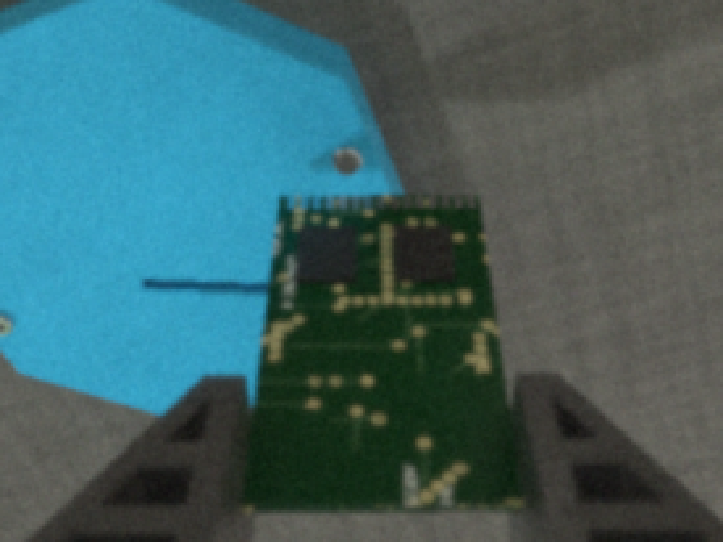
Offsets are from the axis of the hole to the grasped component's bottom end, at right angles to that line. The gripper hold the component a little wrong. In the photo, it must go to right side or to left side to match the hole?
Left side
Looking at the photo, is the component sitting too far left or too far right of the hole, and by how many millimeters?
Too far right, 23 mm
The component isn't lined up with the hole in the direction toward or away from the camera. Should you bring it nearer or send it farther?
Farther
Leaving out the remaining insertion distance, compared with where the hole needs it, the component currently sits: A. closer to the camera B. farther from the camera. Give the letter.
A
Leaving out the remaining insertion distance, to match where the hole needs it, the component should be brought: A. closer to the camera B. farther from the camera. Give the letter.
B
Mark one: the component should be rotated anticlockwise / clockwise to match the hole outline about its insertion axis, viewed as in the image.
clockwise
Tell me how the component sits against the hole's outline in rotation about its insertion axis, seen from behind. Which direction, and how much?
Counterclockwise, 2.8 degrees
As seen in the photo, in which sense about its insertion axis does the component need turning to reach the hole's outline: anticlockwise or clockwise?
clockwise
